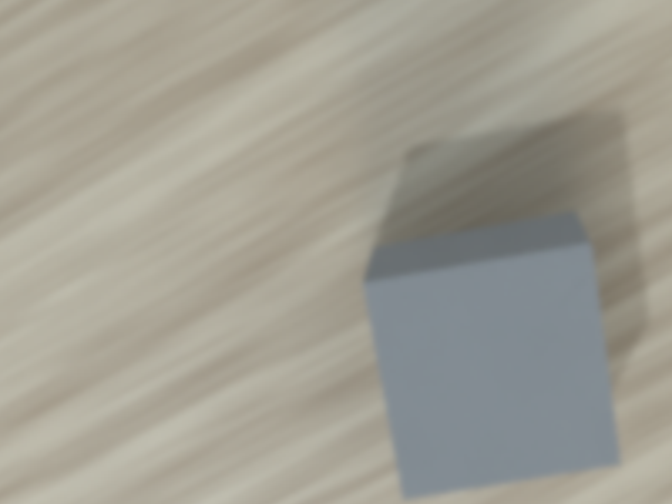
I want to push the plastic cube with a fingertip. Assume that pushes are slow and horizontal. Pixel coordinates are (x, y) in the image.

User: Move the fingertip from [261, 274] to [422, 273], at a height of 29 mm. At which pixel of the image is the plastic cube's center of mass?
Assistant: [491, 351]

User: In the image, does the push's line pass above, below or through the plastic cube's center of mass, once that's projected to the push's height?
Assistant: Above it

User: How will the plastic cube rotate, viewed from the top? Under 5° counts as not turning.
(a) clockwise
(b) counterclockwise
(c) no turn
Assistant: a
